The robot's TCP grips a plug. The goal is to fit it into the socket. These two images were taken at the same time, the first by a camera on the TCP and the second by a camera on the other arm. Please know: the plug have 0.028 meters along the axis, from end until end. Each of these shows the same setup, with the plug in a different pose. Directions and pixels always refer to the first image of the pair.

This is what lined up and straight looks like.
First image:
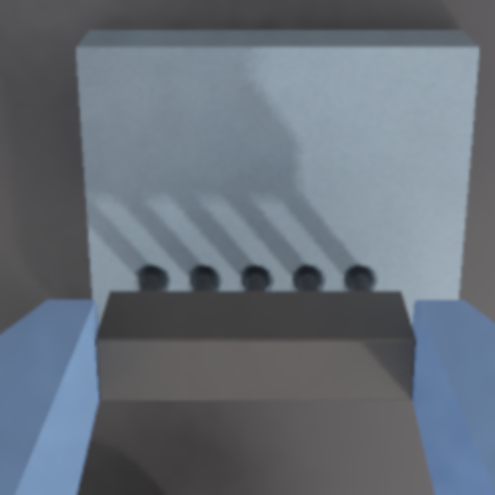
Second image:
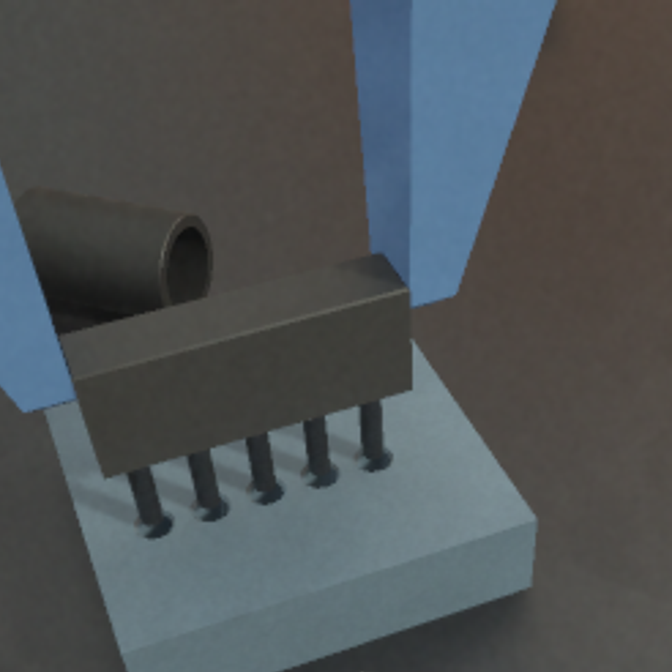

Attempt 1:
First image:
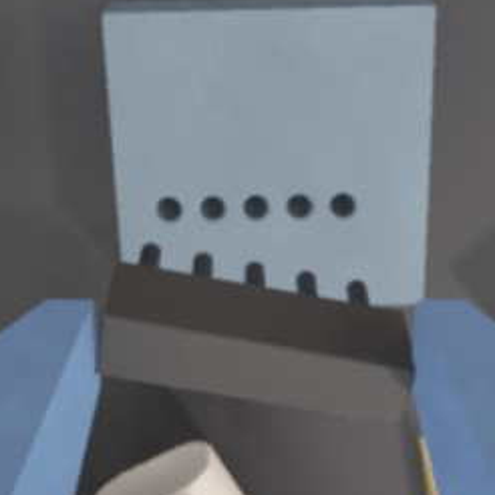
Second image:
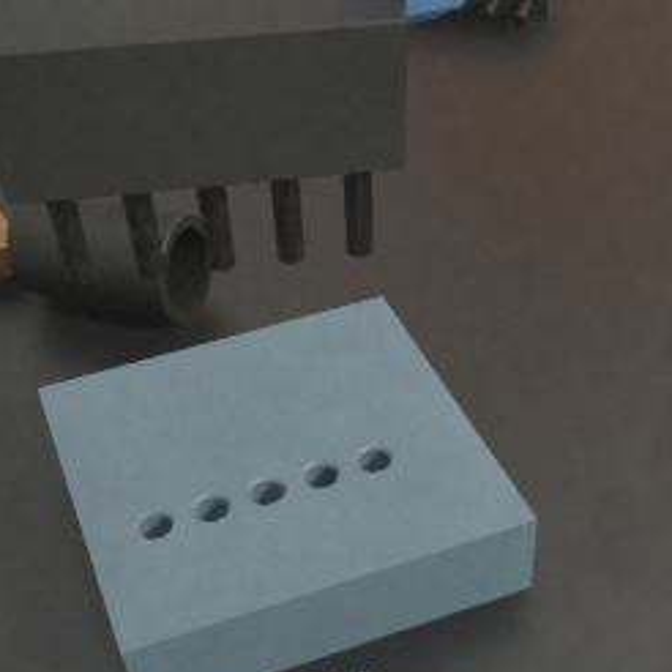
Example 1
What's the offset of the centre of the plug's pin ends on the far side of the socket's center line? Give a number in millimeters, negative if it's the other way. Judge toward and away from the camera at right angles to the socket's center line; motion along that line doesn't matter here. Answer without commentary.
-2.3

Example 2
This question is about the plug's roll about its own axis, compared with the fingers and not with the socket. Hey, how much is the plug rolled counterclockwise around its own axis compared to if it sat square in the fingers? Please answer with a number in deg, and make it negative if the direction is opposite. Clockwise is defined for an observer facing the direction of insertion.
-11.8

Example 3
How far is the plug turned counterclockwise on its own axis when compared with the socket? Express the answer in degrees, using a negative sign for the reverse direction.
-13.1

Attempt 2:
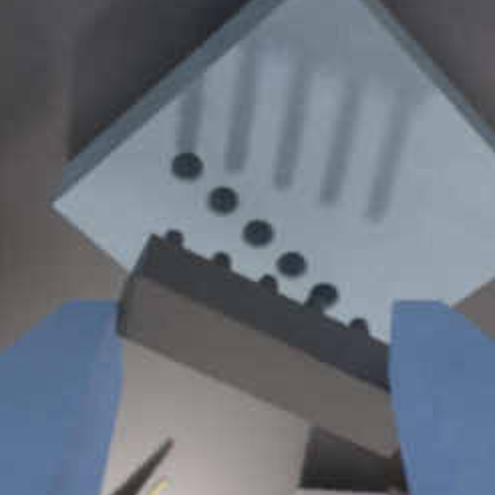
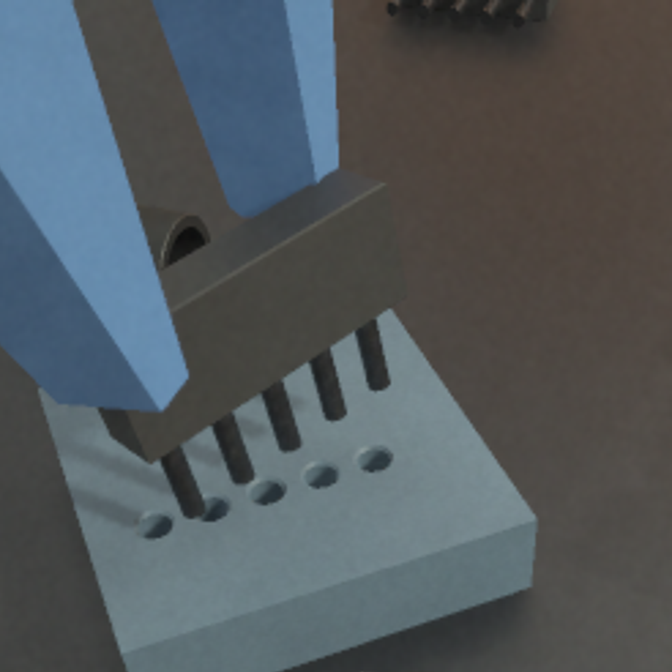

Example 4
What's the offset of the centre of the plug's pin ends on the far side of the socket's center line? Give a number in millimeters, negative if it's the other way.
+4.0

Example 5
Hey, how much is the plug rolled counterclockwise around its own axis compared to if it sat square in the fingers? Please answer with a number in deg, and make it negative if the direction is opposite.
-27.4

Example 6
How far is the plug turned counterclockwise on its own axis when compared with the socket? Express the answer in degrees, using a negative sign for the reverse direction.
+20.2

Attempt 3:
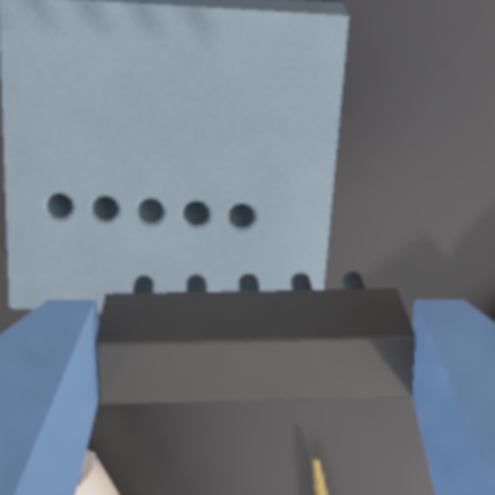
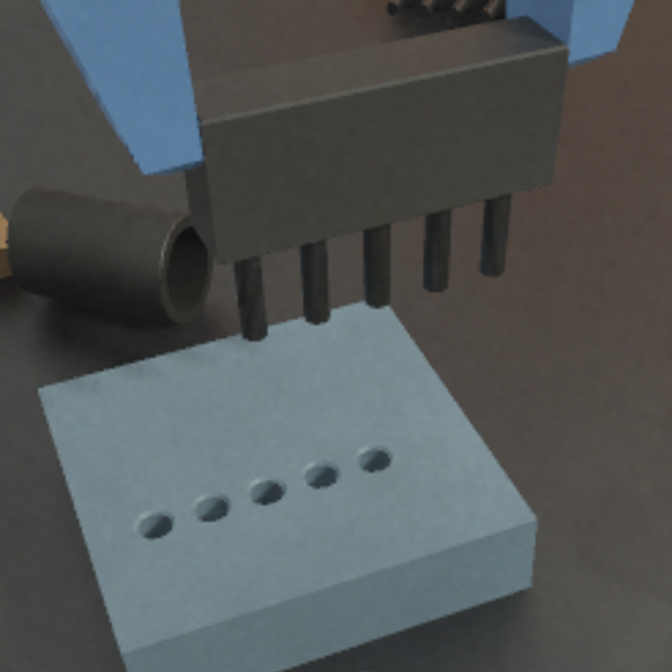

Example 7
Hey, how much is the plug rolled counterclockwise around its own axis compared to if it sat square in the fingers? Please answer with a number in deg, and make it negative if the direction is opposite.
0.0

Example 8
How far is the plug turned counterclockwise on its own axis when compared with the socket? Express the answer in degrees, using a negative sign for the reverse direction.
+3.4

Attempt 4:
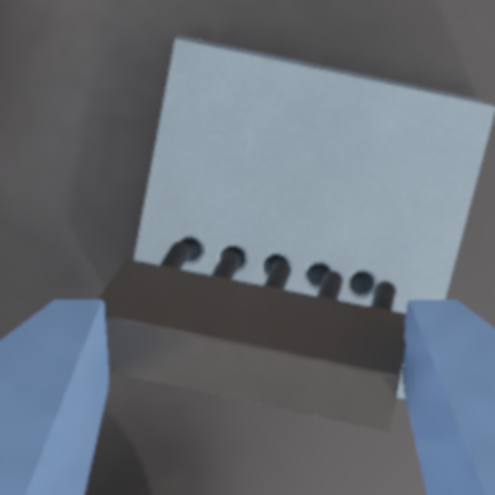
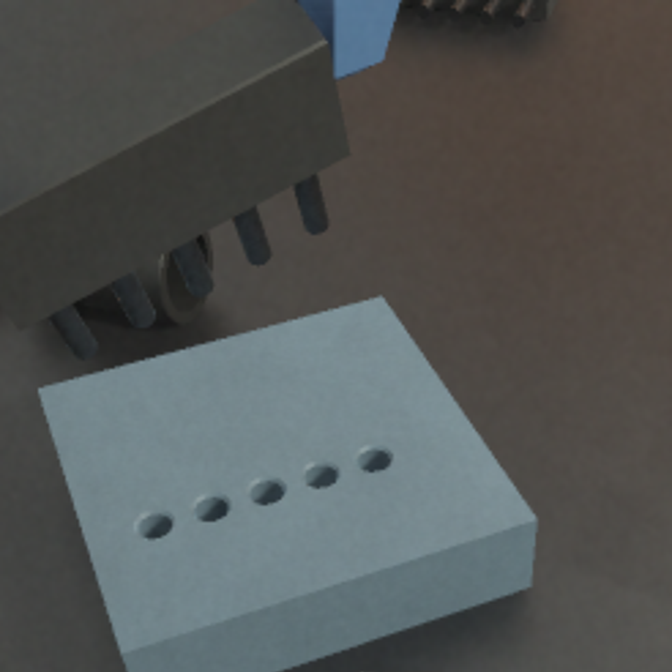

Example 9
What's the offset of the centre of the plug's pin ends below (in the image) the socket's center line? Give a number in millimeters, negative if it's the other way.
-7.4

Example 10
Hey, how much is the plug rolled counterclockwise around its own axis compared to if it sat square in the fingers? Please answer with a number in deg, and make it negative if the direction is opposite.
-5.0

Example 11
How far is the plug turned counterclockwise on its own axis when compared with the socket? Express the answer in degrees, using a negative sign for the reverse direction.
+5.4

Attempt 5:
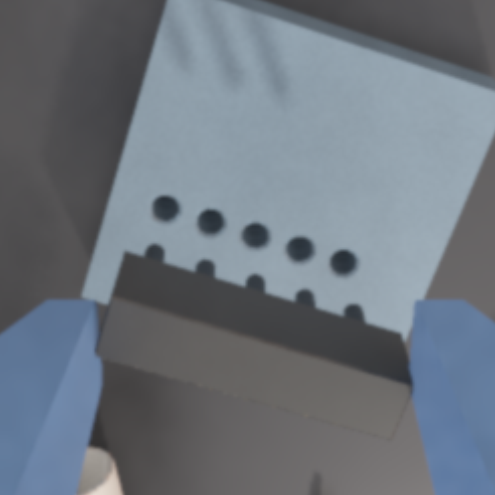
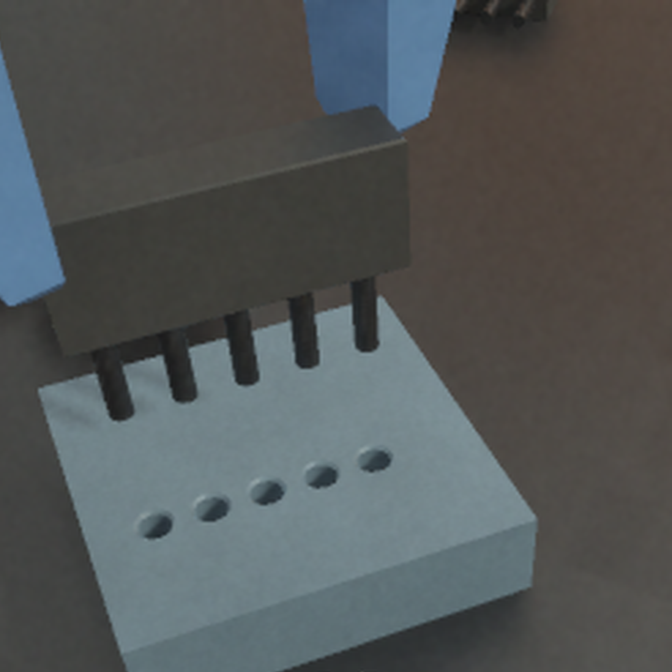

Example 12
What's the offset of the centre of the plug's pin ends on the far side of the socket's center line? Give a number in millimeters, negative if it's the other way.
+0.1

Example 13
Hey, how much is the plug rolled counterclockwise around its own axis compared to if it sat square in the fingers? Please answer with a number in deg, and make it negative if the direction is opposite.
-18.1

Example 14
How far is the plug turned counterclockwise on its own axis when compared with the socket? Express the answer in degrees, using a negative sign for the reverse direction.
0.0
